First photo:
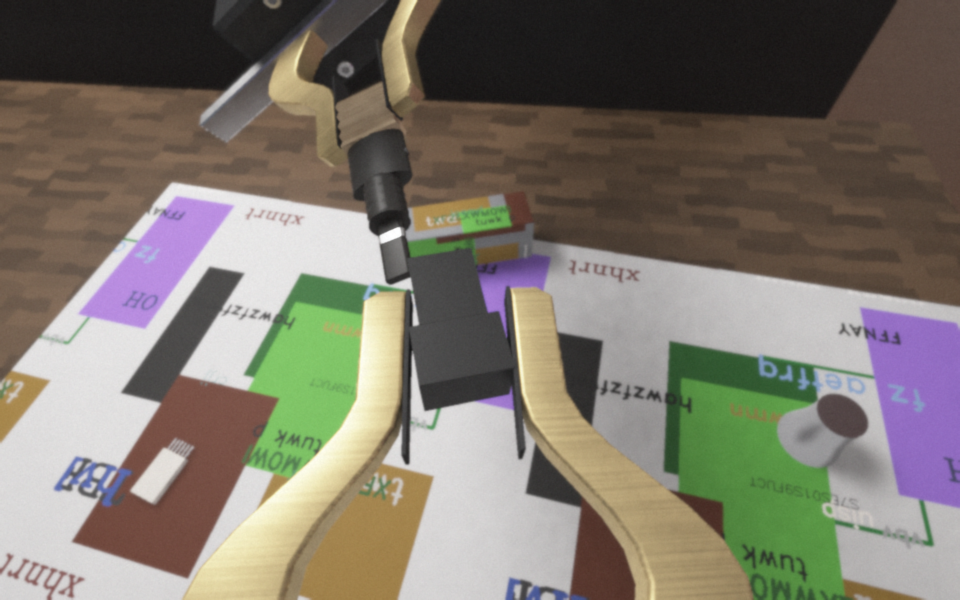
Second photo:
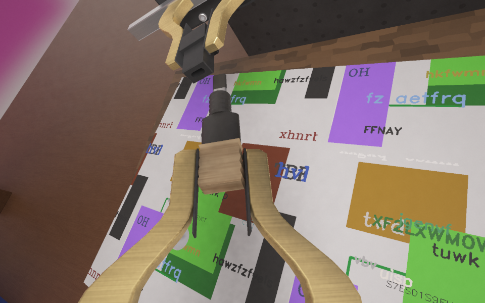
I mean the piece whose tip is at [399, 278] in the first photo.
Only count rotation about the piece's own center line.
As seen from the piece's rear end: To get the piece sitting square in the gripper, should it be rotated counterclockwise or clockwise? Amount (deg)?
Clockwise, 14°
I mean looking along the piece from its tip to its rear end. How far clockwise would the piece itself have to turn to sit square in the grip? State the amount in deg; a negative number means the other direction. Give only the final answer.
-14
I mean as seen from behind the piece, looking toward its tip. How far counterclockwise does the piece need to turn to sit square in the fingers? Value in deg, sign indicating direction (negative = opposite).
-14
